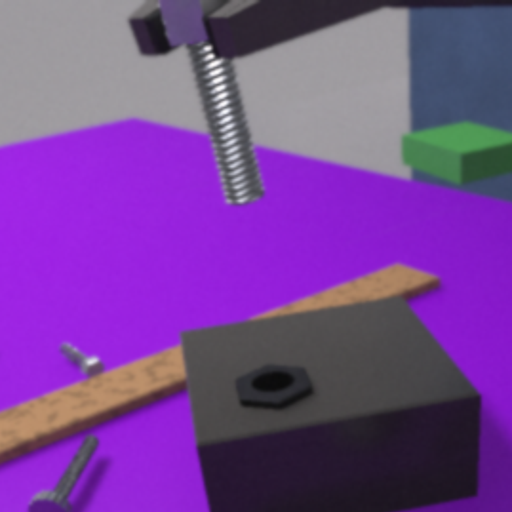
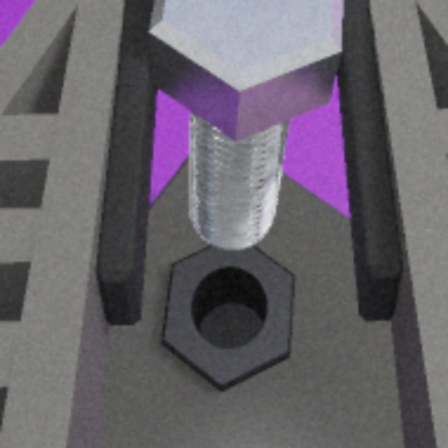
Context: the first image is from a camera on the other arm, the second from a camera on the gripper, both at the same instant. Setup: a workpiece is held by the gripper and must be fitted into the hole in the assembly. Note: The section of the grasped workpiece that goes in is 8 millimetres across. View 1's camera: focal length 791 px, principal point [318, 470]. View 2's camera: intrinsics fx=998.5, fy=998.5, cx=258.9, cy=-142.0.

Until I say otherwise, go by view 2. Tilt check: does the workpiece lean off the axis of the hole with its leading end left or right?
Left
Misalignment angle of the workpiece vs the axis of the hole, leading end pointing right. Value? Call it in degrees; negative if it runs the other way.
-2.8
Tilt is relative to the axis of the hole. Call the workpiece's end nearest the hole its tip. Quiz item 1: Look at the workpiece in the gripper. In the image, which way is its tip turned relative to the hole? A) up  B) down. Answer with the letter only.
B
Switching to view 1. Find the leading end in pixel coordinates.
[245, 198]
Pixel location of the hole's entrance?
[272, 381]
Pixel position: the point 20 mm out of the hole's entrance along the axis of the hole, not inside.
[261, 295]
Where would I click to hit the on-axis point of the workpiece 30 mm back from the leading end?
[202, 23]
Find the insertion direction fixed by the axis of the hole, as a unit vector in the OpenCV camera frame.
[0.08, 0.82, 0.56]
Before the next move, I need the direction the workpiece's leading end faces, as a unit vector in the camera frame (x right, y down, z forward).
[0.19, 0.79, 0.59]
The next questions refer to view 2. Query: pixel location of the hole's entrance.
[229, 306]
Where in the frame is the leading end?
[232, 210]
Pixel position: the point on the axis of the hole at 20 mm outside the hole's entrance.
[225, 264]
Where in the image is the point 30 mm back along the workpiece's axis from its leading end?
[246, 36]
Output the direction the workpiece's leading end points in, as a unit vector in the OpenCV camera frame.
[-0.05, 0.67, 0.74]
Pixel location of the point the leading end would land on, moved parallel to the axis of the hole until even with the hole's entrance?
[237, 307]
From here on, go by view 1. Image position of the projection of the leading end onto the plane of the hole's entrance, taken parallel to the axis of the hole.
[270, 380]
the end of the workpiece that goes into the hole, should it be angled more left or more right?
left
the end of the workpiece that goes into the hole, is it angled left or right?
right
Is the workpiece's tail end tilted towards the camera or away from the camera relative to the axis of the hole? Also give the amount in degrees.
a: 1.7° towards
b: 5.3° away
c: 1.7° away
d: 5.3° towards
a
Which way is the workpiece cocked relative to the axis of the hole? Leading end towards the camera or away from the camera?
Away
